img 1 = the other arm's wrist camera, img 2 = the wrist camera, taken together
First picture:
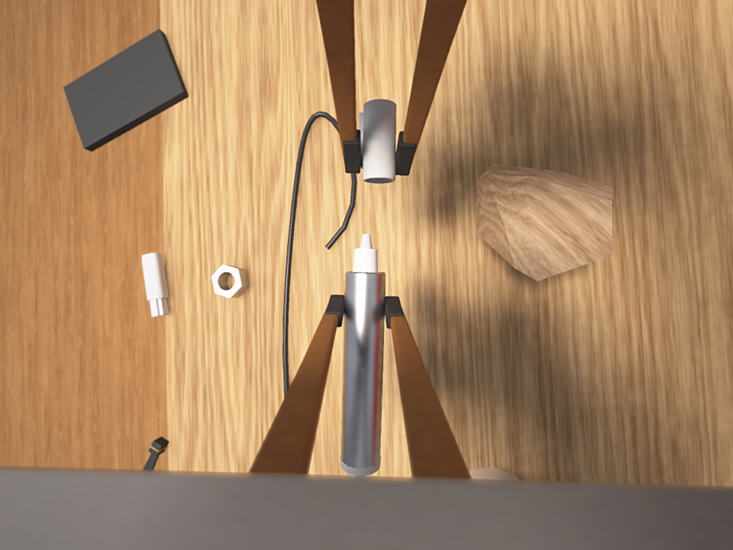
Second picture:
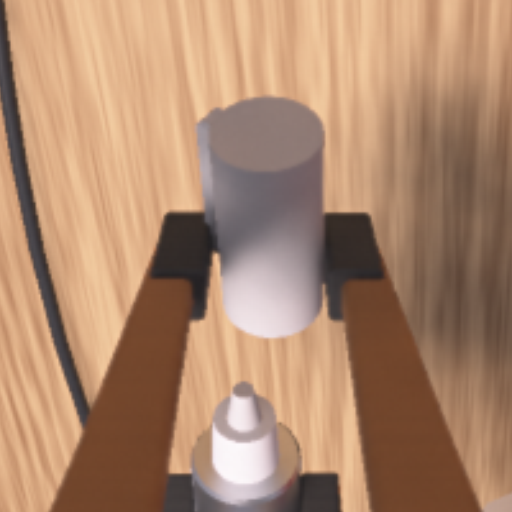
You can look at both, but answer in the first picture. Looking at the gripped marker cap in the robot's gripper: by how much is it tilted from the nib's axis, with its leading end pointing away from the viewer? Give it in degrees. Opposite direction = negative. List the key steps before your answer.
Leading end at x=379, y=180
30 mm back along its center line: x=379, y=106
If it were straight, that would be at x=381, y=108
The difference has a component of 2.1 px toward the viewer
At about 1.17 px/mm, that's 2.1 / 1.17 = 1.8 mm
Its tail end leans asin(1.8 / 30) = 3° that way, so its leading end points away from the viewer
Answer: 3

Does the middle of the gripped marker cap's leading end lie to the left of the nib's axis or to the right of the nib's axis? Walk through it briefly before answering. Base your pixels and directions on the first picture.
Leading end at x=379, y=180, nib at x=366, y=234
Gap along the axis ≈ 22.6 mm
Pushed straight on, it lands at x=377, y=234
Its miss has a component of 11.0 px to the right
Scale that way ≈ 2.3 px/mm
Offset = 11.0 / 2.3 = 4.8 mm
Answer: right

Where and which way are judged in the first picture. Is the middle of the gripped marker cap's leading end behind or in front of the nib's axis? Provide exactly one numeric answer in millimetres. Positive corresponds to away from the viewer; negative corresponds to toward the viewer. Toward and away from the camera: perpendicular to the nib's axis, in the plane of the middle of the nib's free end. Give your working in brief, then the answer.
The first picture: leading end at x=379, y=180, nib at x=366, y=234
The second picture: leading end at x=273, y=299, nib at x=243, y=390
Let g be the gap along the axis, d the offset away from the first picture's camera, and s the offset to the right in the first picture
s ≈ 4.8 mm
In the first picture it looks 22.8 mm out along the axis: 1.0 g - 0.09 d = 22.8
In the second picture it looks 12.1 mm out along the axis: 0.64 g + 0.77 d - 0.05 s = 12.1
Solving: g = 22.6 mm, d = -2.7 mm
Answer: -2.7

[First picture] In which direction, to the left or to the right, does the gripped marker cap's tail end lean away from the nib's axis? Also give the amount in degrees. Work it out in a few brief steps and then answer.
Leading end at x=379, y=180
30 mm back along its center line: x=379, y=106
If it were straight, that would be at x=381, y=108
The difference has a component of 1.3 px to the left
At about 2.39 px/mm, that's 1.3 / 2.39 = 0.5 mm
Its tail end leans asin(0.5 / 30) = 1° that way, so its leading end points to the right
Answer: 1 degree left
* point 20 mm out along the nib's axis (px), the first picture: x=367, y=188
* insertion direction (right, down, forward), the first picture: [-0.03, 1.00, 0.05]
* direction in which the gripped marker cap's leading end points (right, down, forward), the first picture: [-0.01, 0.99, 0.11]
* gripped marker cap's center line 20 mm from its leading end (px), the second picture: x=268, y=194
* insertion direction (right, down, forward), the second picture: [0.01, 0.76, 0.65]
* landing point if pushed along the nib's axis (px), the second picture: x=274, y=404
